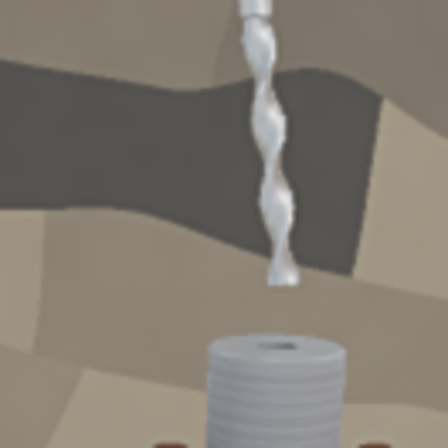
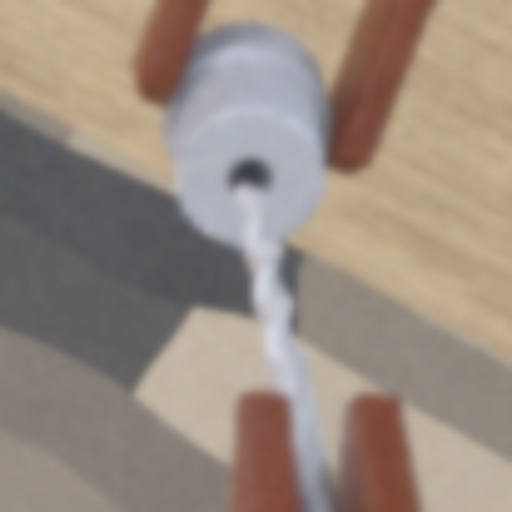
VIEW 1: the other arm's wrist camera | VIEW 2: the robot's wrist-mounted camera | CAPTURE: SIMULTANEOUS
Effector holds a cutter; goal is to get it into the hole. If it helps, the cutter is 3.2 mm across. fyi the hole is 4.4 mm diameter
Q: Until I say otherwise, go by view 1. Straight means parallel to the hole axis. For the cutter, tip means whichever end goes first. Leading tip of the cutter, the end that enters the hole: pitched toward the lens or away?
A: Toward the lens
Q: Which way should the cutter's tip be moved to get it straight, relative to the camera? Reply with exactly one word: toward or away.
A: away
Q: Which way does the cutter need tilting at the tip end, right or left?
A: Left
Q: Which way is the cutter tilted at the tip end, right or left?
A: Right
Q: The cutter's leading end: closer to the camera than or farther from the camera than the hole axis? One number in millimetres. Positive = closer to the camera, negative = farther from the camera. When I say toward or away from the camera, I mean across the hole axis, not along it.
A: 1.0
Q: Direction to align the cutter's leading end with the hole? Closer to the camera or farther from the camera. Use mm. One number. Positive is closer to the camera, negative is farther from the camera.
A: -1.0
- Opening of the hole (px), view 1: (277,345)
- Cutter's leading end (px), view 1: (284,283)
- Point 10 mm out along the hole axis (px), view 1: (280,247)
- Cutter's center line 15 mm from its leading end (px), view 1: (269,134)
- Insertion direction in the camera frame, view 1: [-0.02, 1.00, 0.06]
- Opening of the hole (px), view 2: (250,179)
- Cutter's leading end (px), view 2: (252,195)
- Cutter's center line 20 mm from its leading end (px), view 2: (278,319)
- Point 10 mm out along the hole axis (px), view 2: (253,221)
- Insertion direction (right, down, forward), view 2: [0.08, -0.28, 0.96]
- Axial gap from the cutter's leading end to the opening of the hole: 6.5 mm
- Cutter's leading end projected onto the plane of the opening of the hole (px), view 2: (250,168)
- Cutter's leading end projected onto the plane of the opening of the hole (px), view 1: (282,347)
